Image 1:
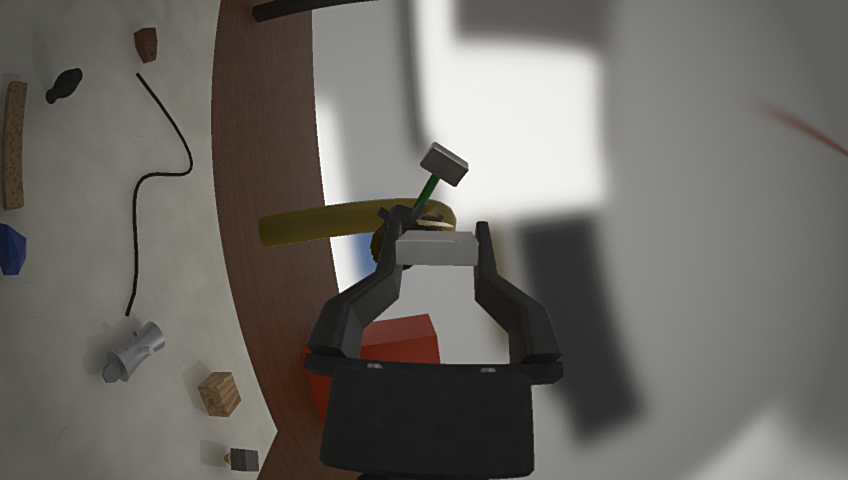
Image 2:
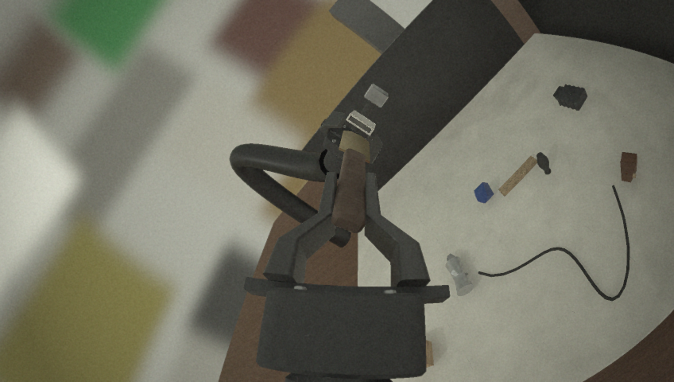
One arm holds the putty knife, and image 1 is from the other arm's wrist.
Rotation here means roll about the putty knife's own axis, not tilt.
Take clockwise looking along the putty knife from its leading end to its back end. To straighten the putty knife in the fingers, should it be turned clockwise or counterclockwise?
clockwise
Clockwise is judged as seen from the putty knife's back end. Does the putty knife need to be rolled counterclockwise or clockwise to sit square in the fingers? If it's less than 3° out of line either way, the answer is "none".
counterclockwise
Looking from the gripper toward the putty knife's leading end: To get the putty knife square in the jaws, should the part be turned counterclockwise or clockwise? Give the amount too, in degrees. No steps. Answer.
counterclockwise, 25°
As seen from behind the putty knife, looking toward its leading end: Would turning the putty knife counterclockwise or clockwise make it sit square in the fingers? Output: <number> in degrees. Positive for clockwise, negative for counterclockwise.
-25
